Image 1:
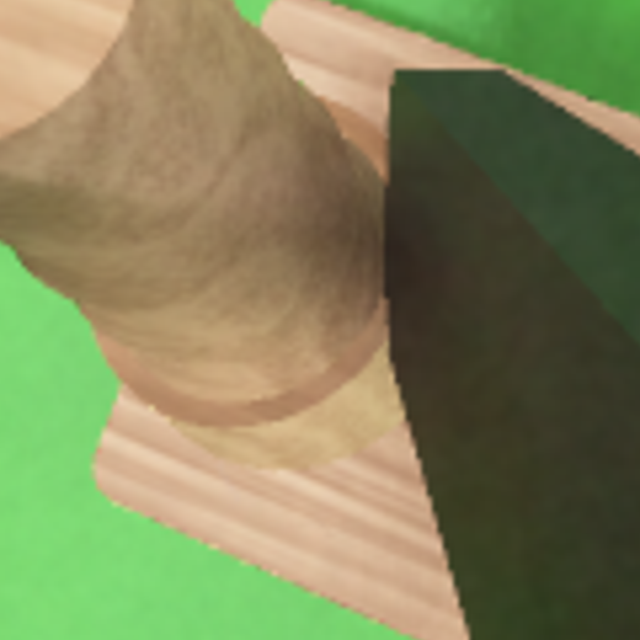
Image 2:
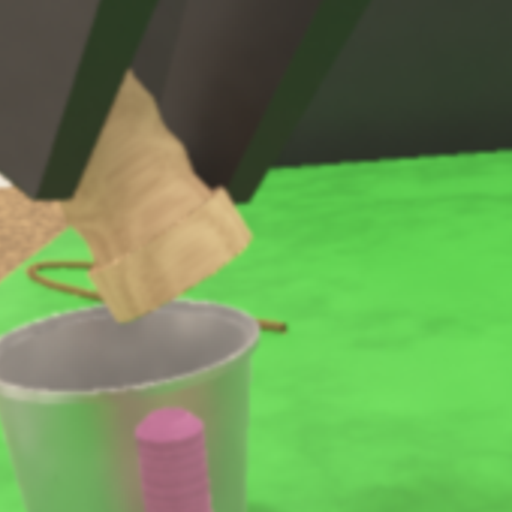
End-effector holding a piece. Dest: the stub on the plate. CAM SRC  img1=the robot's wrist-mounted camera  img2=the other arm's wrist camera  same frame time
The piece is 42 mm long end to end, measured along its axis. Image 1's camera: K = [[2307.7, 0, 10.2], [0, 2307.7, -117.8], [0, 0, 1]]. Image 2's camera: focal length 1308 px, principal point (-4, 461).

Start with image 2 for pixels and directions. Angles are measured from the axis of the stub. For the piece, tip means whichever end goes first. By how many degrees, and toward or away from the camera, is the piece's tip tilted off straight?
8 degrees, toward the camera.
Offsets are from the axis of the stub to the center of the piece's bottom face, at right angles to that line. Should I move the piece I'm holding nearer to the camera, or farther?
I should move it farther.
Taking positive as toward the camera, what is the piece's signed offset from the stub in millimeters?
+2 mm
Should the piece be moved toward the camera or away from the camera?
away from the camera
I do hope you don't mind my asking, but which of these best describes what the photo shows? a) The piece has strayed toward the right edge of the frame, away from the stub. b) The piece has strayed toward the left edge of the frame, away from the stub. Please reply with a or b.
a
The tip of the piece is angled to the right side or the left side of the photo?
It is angled to the right side.
